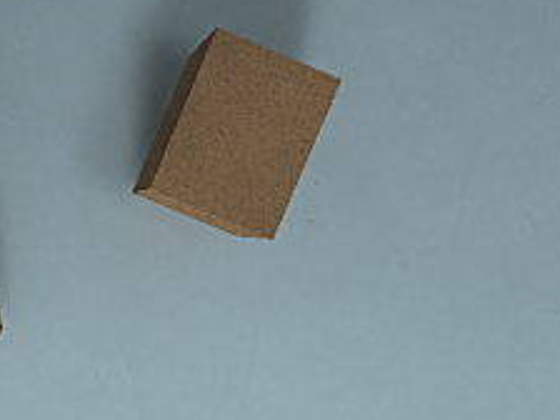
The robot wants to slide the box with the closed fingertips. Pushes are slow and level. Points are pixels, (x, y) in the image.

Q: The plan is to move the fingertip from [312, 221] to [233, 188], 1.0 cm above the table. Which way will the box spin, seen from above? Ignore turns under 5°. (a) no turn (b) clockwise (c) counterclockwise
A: b
